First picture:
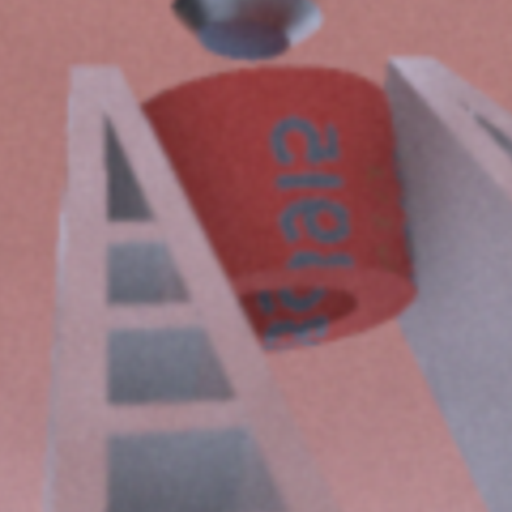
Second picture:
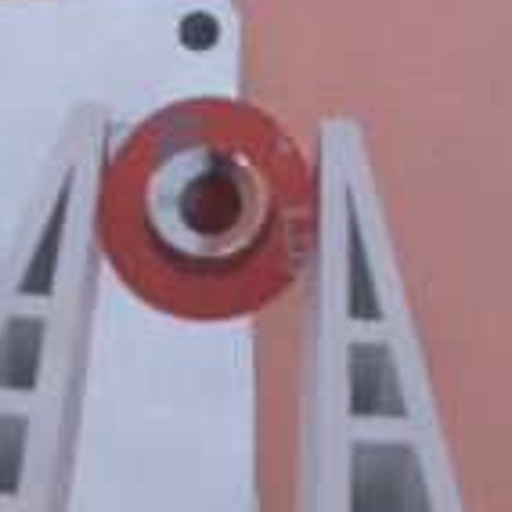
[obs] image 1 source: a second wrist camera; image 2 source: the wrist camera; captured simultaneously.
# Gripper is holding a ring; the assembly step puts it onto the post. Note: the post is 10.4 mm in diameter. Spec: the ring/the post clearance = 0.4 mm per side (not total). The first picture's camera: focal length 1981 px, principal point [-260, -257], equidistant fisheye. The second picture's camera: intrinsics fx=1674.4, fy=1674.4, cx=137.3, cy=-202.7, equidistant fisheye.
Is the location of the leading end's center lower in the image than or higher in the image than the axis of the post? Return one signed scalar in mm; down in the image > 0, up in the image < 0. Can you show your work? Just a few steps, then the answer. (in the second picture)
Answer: Leading end at [208, 196], post at [210, 204]
Gap along the axis ≈ 5.3 mm
Pushed straight on, it lands at [197, 190]
Its miss has a component of 14.1 px up in the image
Scale that way ≈ 10.27 px/mm
Offset = 14.1 / 10.27 = 1.4 mm
Answer: -1.4
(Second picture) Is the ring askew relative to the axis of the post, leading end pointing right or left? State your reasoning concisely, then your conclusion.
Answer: Leading end at [208, 196]
10 mm back along its center line: [207, 208]
If it were straight, that would be at [232, 208]
The difference has a component of 24.5 px left
At about 11.24 px/mm, that's 24.5 / 11.24 = 2.2 mm
Its rear end leans asin(2.2 / 10) = 13° that way, so its leading end points right
Answer: right
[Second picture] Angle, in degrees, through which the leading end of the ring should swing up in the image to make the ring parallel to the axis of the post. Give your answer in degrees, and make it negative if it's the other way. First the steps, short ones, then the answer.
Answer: Leading end at [208, 196]
10 mm back along its center line: [207, 208]
If it were straight, that would be at [232, 208]
The difference has a component of 0.3 px down in the image
At about 11.32 px/mm, that's 0.3 / 11.32 = 0.0 mm
Its rear end leans asin(0.0 / 10) = 0° that way
Answer: 0
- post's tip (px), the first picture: [243, 40]
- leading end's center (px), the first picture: [251, 121]
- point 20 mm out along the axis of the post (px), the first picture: [209, 319]
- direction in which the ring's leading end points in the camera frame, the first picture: [0.00, -0.83, 0.56]
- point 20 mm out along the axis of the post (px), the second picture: [260, 229]
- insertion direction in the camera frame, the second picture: [-0.17, 0.13, 0.98]
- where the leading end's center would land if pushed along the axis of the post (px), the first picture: [259, 51]
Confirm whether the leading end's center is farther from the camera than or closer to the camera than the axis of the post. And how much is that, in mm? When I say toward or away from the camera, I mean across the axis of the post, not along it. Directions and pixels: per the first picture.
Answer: 1.5 mm farther
